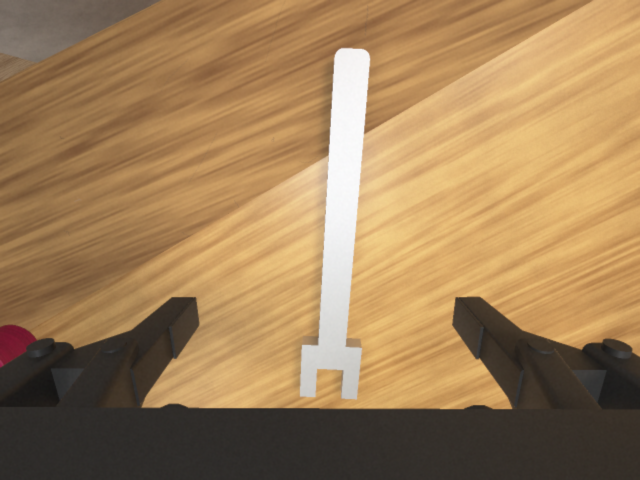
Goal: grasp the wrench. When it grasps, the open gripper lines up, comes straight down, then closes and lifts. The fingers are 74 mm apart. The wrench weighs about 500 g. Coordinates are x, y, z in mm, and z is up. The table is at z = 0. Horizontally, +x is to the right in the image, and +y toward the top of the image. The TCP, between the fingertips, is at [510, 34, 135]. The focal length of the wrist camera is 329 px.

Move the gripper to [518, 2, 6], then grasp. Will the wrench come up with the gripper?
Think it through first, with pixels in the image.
Open fingertips: [282, 261] and [389, 261]
Their height above the table: 6 mm
Way in: clear.
The fingers overlap it by 6 mm from their tips.
Width at the pads: 20 mm
Once gripped, the pads press on it head-on.
Weight: about 500 g
Center of mass: [337, 263], 2 mm horizontally from the middle of where it's gripped
The pads can hold that.
Answer: Yes.
